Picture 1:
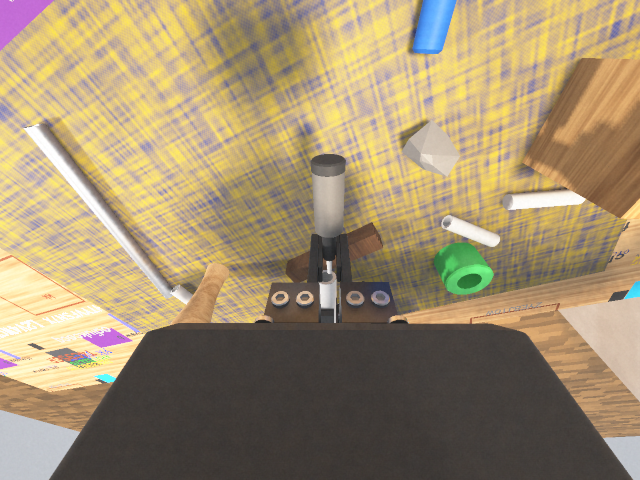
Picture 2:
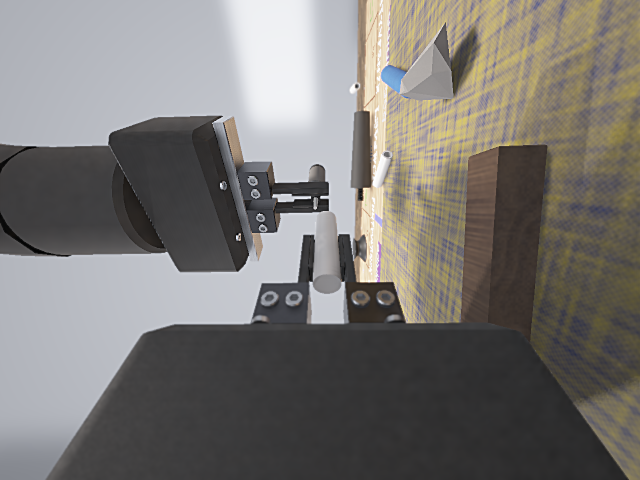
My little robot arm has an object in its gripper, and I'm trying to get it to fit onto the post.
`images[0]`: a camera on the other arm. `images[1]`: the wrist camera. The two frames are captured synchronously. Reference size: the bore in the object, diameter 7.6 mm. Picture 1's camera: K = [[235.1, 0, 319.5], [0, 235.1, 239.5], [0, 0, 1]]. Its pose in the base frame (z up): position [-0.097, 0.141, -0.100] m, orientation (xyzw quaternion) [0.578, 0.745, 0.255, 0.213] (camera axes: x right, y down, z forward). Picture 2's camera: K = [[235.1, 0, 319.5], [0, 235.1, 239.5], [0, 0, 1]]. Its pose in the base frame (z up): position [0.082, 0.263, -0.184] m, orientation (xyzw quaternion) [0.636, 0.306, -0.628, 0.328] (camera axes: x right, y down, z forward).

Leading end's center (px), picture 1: (325, 276)
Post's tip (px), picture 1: (329, 272)
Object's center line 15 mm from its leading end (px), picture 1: (326, 295)
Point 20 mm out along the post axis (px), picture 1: (329, 298)
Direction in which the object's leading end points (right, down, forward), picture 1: [-0.03, -0.80, -0.60]
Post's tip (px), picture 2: (315, 207)
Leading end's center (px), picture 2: (326, 219)
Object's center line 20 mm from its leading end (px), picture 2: (326, 241)
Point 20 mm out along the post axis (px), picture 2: (314, 227)
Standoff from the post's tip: 9 mm
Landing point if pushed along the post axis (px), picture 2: (326, 210)
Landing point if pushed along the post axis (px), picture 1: (325, 263)
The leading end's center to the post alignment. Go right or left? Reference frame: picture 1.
Right
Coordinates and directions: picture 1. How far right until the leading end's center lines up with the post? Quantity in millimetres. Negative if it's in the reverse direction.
2
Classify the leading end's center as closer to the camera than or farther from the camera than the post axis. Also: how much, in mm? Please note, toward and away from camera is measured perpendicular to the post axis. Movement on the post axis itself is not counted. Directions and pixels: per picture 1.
6 mm farther
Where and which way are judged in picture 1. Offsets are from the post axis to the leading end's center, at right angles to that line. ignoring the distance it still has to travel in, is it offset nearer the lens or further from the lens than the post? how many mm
further from the lens, 6 mm
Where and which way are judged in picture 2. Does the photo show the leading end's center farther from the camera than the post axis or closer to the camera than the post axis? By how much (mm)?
2 mm farther
